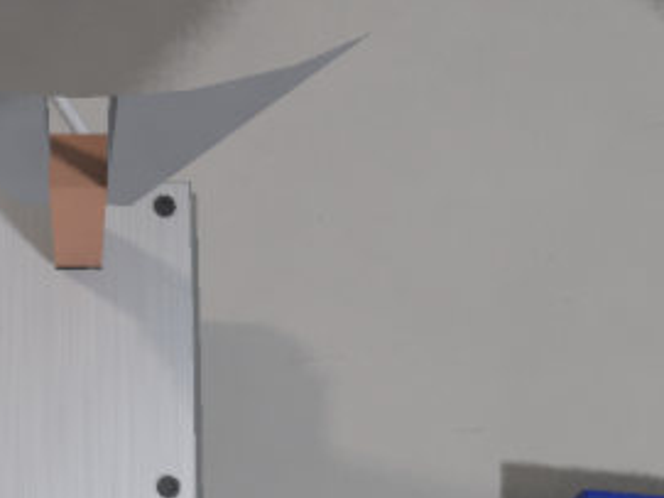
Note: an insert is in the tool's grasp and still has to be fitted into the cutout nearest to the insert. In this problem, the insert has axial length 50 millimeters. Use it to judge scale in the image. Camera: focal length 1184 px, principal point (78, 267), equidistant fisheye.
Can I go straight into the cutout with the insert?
Yes. It's lined up and straight, so guide it straight in.

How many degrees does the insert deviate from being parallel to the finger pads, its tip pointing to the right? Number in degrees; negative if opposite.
0
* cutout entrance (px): (78, 247)
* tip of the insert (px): (78, 243)
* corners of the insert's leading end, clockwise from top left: (55, 221), (101, 221), (101, 265), (55, 265)
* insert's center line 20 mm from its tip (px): (78, 214)
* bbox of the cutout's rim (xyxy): [55, 224, 101, 269]
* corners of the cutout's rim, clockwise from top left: (55, 224), (101, 224), (101, 269), (55, 269)
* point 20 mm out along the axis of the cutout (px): (78, 218)
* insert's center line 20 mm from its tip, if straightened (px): (78, 214)
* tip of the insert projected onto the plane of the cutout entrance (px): (78, 246)
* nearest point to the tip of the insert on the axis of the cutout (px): (78, 243)
